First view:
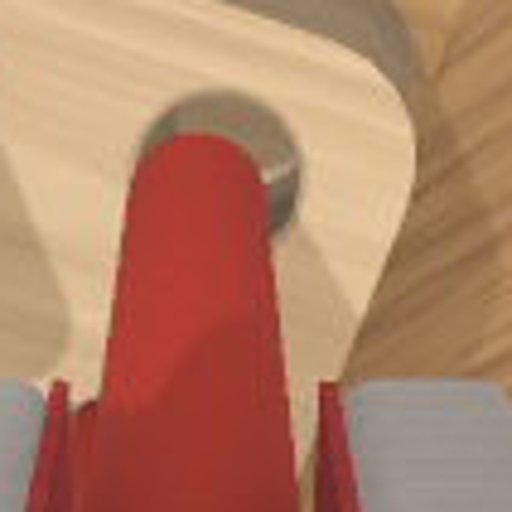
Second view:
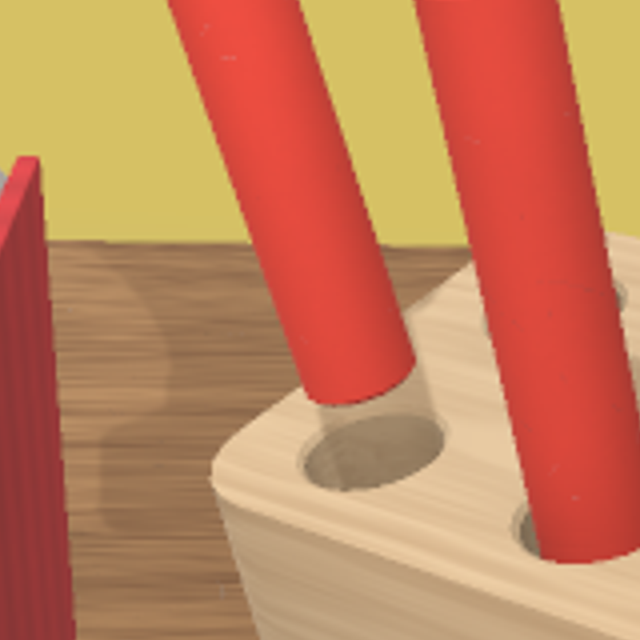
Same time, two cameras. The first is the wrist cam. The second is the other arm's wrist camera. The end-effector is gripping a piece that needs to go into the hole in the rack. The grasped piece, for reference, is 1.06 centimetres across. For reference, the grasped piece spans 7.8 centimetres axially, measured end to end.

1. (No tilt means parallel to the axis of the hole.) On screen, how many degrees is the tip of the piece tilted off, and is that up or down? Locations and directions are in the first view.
3°, up

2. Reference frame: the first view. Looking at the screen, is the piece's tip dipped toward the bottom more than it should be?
No

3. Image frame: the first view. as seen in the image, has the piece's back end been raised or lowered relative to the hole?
it's been lowered.

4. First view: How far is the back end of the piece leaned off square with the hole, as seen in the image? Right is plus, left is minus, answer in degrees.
6°

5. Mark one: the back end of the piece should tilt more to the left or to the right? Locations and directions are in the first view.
left

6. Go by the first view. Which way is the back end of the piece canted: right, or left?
It's canted right.

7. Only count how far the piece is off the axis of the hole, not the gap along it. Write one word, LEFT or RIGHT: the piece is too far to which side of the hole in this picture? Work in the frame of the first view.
LEFT

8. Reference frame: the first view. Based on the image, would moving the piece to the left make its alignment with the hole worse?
Yes

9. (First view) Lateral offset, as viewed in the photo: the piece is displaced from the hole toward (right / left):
Left
